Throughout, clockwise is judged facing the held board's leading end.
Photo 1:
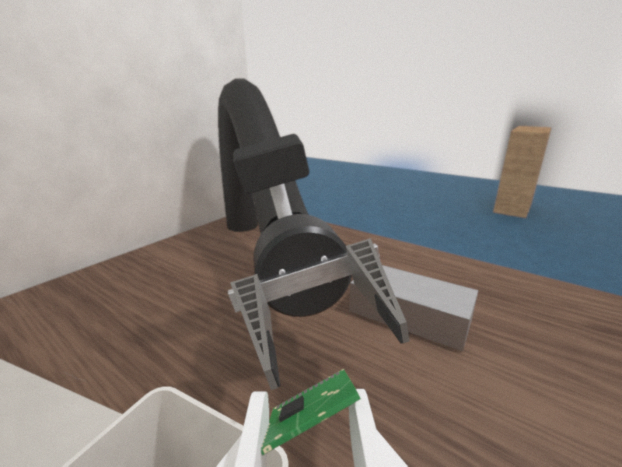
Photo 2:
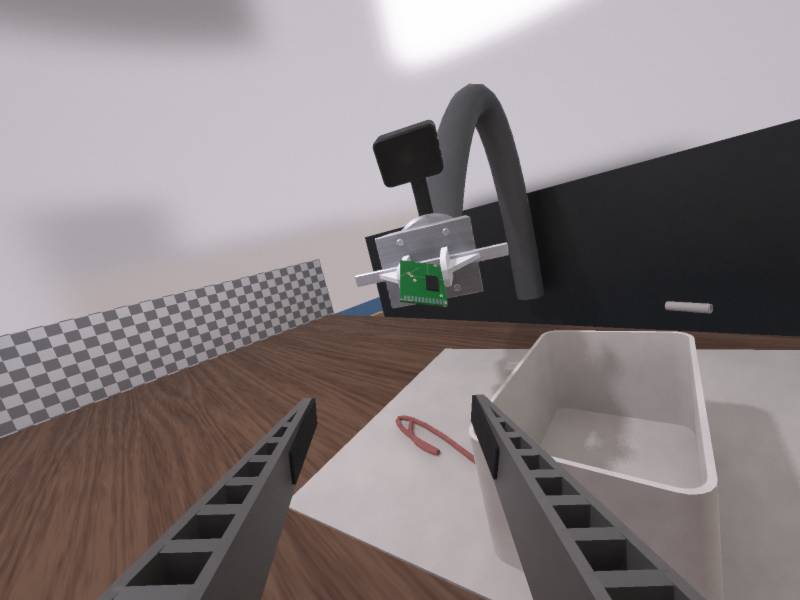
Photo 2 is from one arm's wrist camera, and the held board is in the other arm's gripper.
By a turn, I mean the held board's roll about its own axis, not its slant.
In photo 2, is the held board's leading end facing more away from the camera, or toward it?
toward
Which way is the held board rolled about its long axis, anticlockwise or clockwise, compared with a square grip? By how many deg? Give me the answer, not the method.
25.8° clockwise
